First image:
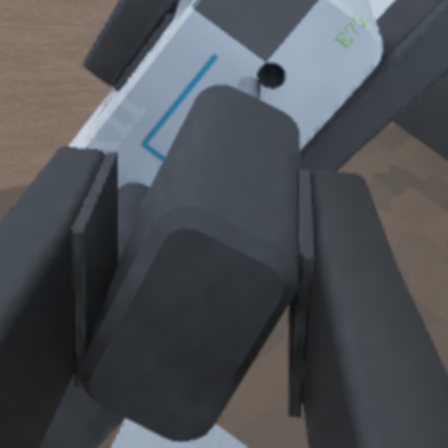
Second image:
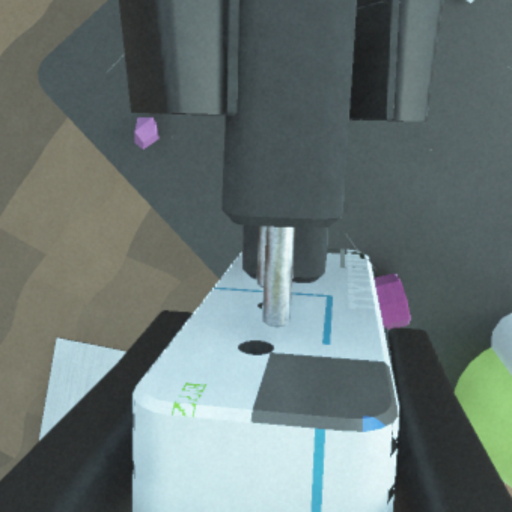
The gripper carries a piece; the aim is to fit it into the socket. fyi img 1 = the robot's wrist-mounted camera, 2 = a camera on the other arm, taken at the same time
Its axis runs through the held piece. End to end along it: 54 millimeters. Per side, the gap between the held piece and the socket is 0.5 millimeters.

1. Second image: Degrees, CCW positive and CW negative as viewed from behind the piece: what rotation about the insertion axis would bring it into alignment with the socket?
-11°
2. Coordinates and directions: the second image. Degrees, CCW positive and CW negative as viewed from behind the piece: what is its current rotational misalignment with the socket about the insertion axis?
11°
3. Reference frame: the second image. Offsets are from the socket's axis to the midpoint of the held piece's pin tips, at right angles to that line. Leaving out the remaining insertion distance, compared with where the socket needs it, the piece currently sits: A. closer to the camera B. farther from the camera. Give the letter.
B
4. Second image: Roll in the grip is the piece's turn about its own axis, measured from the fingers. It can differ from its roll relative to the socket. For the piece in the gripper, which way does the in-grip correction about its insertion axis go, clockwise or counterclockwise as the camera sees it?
counterclockwise
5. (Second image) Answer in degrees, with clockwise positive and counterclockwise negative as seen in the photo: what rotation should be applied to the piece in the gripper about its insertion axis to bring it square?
-23°
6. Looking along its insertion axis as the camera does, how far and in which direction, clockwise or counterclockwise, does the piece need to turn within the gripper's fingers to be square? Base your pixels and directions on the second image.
It needs to turn 23° counterclockwise in the fingers.
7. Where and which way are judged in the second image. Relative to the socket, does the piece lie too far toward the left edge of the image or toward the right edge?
It lies too far toward the right edge.
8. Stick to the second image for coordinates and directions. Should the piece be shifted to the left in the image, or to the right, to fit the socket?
It should be shifted to the left.
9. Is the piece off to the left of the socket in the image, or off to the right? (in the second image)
It's off to the right.
